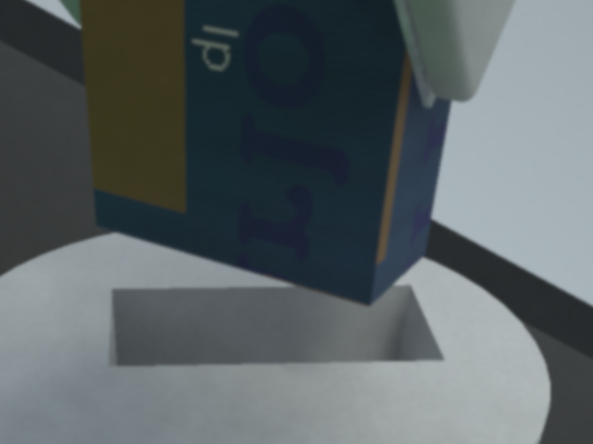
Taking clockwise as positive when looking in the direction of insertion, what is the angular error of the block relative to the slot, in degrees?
35°
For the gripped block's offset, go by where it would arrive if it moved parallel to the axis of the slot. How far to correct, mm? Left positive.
-2 mm
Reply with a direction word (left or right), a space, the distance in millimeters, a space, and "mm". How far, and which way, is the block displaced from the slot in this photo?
left 2 mm
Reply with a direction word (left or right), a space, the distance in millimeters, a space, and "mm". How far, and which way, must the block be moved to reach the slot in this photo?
right 2 mm
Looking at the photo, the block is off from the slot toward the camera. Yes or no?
Yes
